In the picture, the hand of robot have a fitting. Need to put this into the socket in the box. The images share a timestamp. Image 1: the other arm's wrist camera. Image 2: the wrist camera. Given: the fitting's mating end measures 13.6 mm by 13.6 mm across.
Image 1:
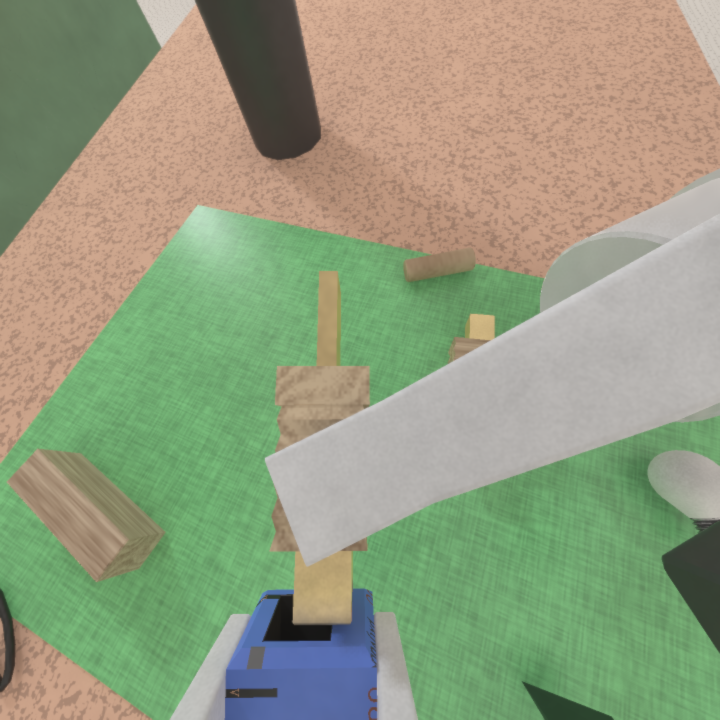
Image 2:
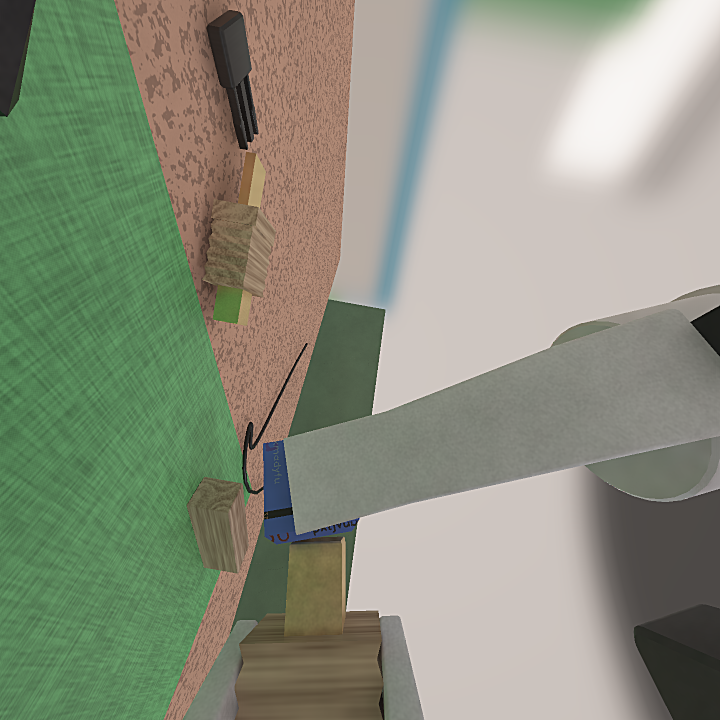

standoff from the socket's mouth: 1.2 mm
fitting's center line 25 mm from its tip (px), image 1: [327, 501]
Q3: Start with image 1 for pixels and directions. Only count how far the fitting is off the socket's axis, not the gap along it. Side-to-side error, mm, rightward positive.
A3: 5.6 mm
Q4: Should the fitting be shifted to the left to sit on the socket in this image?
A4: Yes
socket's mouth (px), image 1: [303, 615]
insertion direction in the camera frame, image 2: [-0.15, -0.89, 0.43]
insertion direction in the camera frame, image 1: [0.02, 1.00, -0.09]
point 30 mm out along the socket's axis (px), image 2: [335, 664]
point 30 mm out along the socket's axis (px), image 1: [303, 491]
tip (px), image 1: [325, 608]
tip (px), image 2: [319, 539]
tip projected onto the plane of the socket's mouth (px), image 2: [319, 534]
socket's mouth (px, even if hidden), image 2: [323, 532]
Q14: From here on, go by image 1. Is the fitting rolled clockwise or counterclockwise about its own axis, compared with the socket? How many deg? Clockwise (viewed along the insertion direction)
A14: 0 deg
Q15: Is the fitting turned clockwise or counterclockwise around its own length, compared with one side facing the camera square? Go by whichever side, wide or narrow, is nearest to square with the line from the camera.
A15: clockwise
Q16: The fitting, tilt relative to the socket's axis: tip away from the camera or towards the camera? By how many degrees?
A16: 7 deg towards
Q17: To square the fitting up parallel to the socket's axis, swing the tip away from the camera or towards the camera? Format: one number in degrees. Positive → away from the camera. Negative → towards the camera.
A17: 7
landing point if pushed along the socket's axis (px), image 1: [325, 613]
